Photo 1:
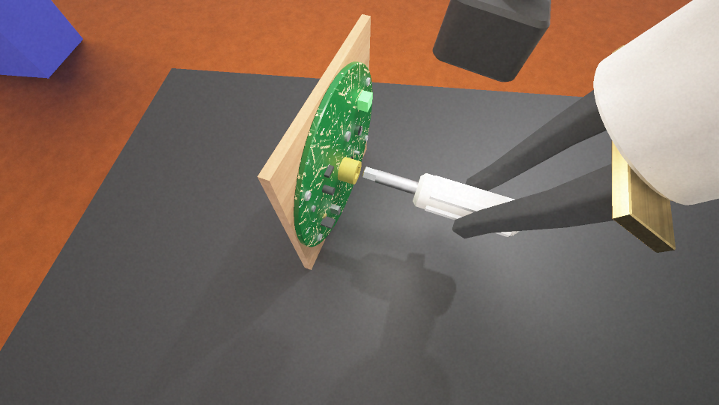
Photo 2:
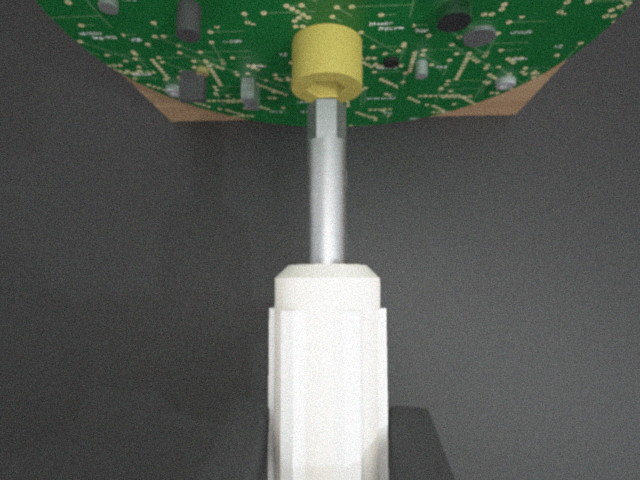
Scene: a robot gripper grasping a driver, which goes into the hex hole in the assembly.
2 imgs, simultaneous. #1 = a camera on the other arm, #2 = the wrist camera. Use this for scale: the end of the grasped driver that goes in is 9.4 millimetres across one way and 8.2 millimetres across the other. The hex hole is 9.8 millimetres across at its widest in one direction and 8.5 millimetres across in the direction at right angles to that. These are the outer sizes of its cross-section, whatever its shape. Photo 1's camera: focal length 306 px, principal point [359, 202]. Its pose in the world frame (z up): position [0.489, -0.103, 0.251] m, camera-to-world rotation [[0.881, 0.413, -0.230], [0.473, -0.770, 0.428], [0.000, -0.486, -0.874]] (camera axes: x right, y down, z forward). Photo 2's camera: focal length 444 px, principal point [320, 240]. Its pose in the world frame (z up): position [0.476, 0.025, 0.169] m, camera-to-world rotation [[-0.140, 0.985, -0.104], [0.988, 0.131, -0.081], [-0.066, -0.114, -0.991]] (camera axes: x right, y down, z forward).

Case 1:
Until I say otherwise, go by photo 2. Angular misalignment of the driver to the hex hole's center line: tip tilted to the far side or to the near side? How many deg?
near side, 1°

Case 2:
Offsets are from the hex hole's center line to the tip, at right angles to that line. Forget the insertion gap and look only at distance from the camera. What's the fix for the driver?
Move it away from the camera.

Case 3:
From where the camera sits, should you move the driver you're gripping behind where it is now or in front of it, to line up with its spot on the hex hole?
Behind

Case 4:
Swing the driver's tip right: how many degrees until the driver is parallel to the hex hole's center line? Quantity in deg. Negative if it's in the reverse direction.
0
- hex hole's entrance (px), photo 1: [357, 173]
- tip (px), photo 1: [364, 172]
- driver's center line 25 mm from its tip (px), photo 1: [396, 182]
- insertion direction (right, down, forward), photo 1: [-0.94, -0.31, 0.17]
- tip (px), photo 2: [326, 103]
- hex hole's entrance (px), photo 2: [326, 89]
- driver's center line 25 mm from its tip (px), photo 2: [326, 203]
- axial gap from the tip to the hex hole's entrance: 5.5 mm
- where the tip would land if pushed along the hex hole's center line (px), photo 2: [326, 82]
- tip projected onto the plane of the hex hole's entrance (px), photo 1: [357, 170]

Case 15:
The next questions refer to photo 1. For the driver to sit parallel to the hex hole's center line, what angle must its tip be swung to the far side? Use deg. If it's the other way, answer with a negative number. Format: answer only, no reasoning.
1
